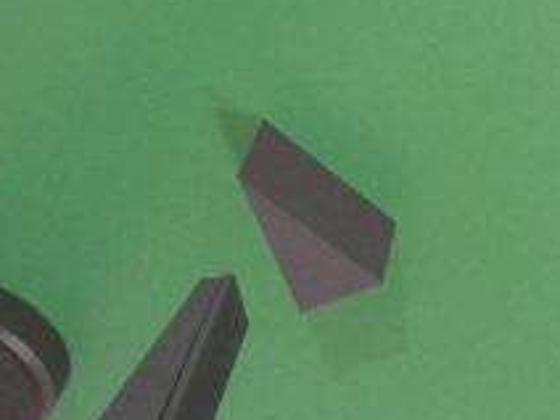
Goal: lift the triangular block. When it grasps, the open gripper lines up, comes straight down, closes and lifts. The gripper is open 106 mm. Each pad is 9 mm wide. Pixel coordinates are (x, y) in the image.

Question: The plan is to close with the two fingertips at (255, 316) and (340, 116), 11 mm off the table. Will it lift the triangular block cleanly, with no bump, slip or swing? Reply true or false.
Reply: true
